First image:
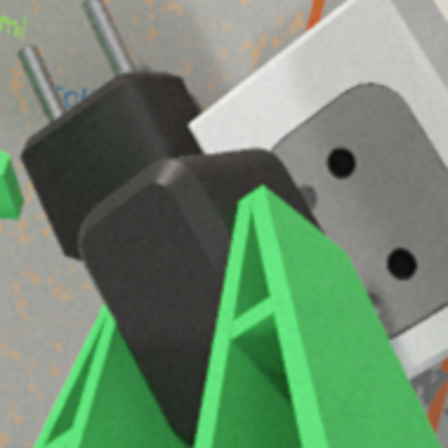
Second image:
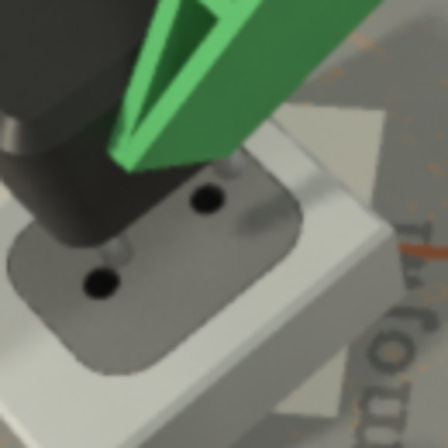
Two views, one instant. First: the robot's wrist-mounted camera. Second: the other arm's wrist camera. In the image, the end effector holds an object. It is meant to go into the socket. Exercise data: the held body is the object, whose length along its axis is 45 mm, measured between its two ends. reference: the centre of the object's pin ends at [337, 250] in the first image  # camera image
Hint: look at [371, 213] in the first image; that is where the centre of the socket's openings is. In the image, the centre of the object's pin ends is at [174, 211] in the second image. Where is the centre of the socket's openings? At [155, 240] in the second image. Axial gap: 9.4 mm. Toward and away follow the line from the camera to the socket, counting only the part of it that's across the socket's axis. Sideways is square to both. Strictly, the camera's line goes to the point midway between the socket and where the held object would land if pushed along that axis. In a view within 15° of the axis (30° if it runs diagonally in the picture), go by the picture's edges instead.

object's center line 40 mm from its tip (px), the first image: [193, 300]
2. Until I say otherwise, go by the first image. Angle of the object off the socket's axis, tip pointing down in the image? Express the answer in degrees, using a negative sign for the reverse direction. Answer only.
0
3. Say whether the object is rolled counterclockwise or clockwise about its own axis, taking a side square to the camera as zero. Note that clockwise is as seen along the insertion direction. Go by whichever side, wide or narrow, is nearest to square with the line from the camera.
counterclockwise
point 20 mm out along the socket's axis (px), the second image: [119, 167]
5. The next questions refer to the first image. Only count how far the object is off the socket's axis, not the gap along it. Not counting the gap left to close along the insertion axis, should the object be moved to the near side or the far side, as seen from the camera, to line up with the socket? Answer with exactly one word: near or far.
near
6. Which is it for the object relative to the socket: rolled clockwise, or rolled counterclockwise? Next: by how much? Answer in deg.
0°
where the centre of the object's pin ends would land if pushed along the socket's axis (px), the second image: [189, 243]
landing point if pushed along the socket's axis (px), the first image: [363, 241]
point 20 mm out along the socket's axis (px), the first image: [314, 230]
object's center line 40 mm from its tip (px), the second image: [95, 34]
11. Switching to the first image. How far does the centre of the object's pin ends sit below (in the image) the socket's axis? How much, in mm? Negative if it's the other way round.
4
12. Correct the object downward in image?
No
